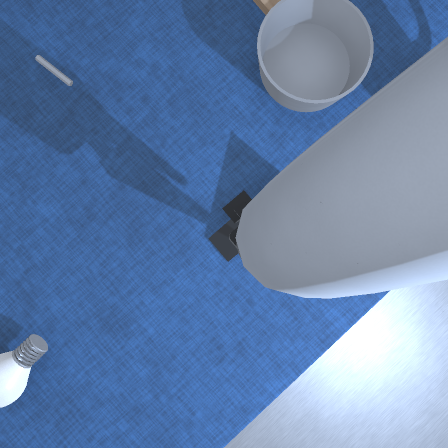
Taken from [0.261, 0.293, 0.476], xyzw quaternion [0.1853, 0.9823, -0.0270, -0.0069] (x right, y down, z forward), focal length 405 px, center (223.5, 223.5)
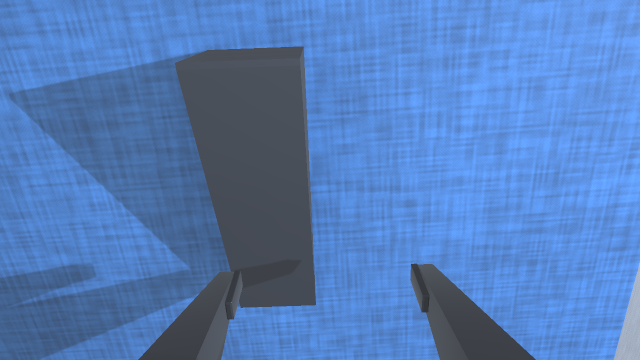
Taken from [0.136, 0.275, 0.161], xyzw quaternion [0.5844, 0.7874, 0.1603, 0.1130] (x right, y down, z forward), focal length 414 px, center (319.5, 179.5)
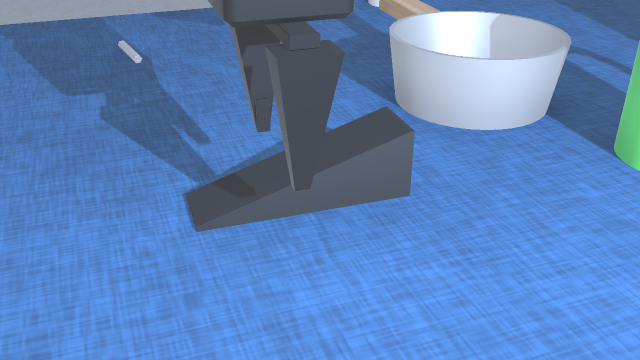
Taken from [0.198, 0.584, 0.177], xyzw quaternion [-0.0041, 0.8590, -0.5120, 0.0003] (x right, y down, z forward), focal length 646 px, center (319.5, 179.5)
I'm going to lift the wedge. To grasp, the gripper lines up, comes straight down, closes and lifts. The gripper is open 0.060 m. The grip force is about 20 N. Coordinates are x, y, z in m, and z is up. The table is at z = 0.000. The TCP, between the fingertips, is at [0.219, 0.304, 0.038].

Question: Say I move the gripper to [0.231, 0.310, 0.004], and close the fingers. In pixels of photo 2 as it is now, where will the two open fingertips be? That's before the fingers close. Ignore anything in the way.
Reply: [263, 255] and [398, 250]

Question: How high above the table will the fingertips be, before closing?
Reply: 0.004 m

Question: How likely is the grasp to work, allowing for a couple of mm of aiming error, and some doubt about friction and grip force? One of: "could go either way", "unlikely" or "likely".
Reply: unlikely
